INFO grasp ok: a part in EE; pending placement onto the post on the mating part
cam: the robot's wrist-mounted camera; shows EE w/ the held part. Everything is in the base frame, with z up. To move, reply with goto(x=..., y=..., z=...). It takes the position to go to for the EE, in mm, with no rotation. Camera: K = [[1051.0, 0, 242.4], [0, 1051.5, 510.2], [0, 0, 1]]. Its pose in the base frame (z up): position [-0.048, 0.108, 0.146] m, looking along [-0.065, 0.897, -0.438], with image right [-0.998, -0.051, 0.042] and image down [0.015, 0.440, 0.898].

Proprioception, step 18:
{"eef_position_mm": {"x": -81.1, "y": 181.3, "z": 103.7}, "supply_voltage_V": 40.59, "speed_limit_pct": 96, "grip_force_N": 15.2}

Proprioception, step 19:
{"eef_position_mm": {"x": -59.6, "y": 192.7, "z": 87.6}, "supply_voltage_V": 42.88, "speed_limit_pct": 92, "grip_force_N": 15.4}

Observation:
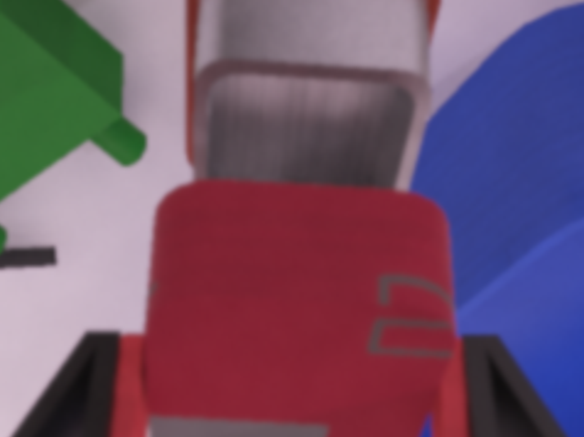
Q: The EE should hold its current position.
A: goto(x=-59.6, y=192.7, z=87.6)
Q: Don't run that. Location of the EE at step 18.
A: {"x": -81.1, "y": 181.3, "z": 103.7}
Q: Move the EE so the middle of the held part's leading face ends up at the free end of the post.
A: goto(x=-61.1, y=188.4, z=75.6)
